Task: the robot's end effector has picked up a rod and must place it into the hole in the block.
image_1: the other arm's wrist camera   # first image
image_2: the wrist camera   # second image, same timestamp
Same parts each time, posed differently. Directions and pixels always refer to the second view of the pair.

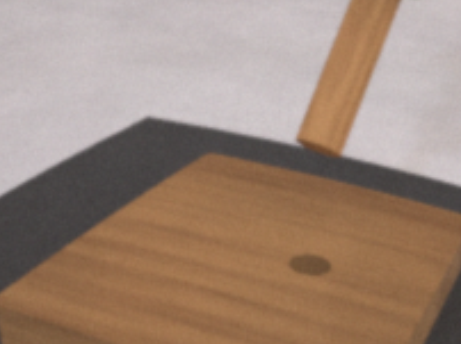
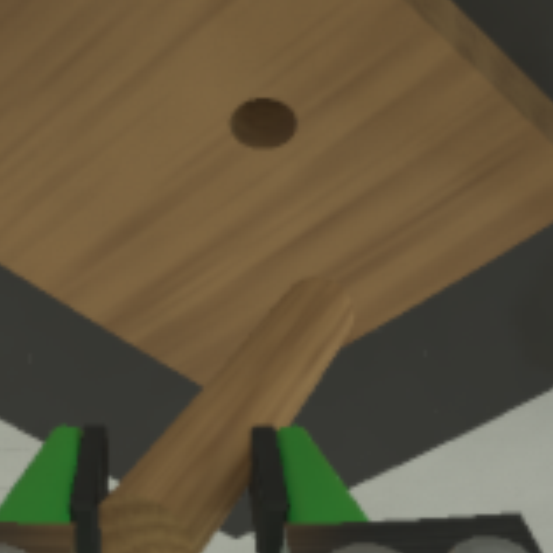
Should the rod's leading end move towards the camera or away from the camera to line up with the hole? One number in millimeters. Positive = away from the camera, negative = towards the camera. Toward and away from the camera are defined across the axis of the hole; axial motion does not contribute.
-4.9
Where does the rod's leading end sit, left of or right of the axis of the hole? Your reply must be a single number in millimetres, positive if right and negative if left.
6.9
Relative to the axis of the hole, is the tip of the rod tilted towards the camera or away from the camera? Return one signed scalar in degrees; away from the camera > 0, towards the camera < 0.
28
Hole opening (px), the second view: [263, 124]
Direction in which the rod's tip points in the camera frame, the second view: [0.39, -0.21, 0.90]
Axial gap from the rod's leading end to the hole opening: 31.1 mm

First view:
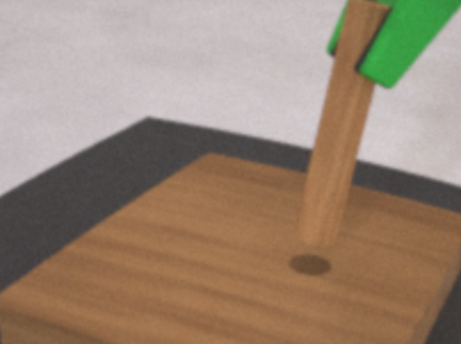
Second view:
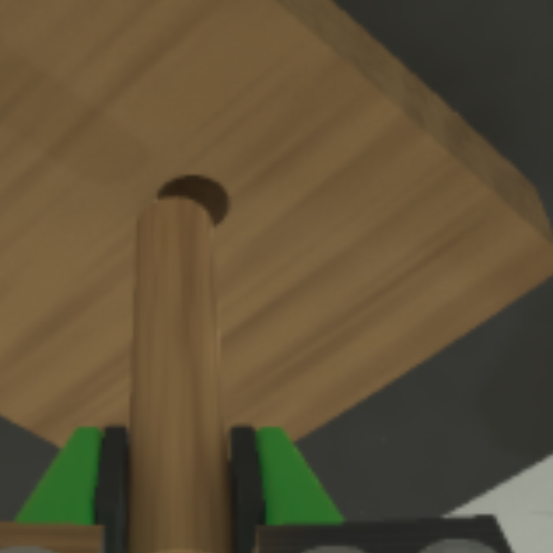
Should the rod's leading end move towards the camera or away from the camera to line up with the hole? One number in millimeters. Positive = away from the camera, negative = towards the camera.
1.3
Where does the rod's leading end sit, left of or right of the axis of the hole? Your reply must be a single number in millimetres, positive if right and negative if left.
-2.3
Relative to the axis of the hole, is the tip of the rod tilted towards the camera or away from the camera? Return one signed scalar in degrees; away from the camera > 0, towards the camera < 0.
7
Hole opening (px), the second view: [192, 204]
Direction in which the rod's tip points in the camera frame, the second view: [-0.01, -0.48, 0.88]
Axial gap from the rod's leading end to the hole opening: 6.1 mm

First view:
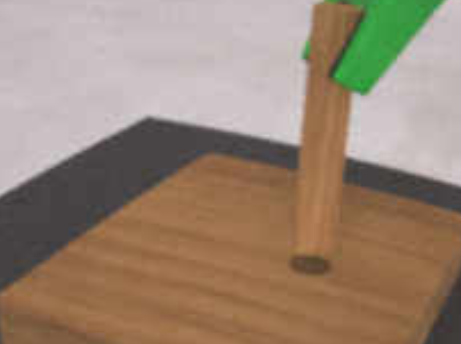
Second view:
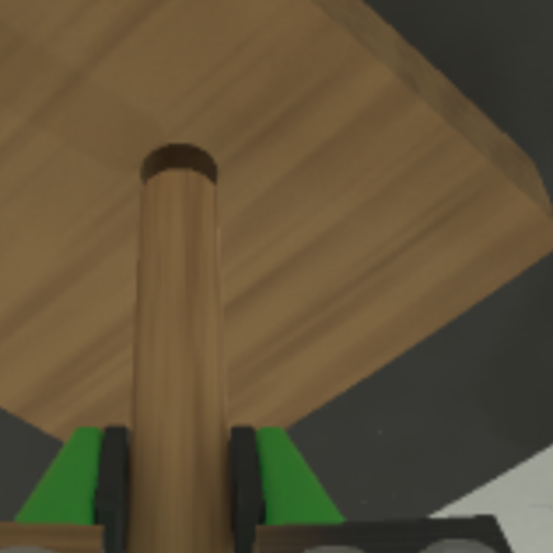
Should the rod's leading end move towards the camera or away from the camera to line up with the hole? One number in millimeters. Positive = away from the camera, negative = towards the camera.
0.0
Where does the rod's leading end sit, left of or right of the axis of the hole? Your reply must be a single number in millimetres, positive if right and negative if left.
0.0
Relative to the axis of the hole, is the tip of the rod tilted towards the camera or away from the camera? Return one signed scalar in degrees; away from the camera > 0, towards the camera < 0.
0
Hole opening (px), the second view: [179, 174]
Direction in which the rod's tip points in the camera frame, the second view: [0.00, -0.58, 0.81]
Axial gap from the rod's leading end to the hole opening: 4.9 mm
